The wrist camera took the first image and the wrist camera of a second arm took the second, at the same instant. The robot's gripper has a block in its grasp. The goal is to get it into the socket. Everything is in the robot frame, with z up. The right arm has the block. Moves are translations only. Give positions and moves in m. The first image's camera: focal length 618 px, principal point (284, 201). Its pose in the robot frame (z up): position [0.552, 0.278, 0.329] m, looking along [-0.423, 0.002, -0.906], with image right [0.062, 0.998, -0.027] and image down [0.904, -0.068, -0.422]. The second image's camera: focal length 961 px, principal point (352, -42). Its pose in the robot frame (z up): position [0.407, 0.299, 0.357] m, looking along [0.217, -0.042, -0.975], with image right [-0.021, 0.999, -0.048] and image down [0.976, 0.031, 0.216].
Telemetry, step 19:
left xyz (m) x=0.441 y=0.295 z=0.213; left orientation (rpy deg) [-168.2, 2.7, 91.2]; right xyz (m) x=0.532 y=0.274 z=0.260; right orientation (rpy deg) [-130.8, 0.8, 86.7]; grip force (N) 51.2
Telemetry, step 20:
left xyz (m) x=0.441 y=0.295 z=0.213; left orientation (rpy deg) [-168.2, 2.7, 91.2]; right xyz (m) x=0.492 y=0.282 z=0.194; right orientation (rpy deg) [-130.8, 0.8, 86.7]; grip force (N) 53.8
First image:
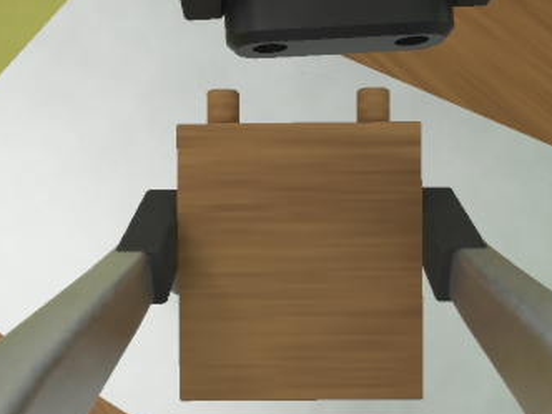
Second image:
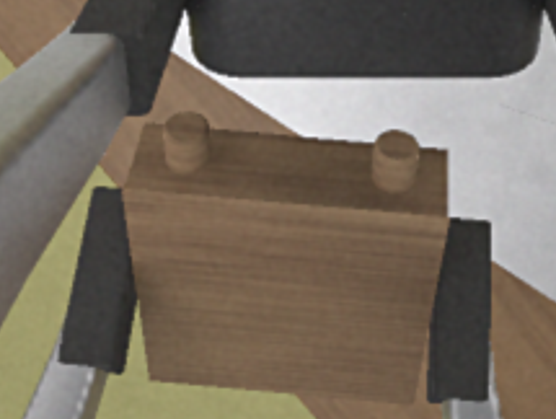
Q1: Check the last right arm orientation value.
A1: [-130.8, 0.8, 86.7]
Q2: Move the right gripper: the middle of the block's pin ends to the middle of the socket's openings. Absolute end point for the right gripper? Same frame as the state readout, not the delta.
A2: x=0.478 y=0.293 z=0.192
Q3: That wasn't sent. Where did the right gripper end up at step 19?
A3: x=0.532 y=0.274 z=0.260
